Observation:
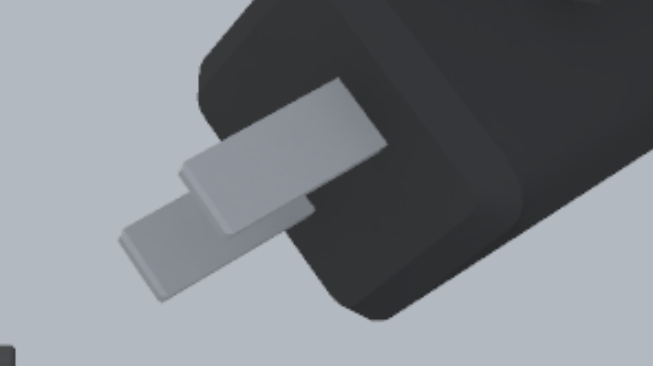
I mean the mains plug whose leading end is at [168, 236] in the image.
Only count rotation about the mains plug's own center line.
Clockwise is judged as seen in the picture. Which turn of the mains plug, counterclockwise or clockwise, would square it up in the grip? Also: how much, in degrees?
Counterclockwise, 5°

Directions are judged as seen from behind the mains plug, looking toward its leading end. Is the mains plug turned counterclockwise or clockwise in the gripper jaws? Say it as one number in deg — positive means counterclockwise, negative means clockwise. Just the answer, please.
+5

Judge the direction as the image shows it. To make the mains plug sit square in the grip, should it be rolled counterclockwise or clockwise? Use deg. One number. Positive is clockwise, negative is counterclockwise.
-5
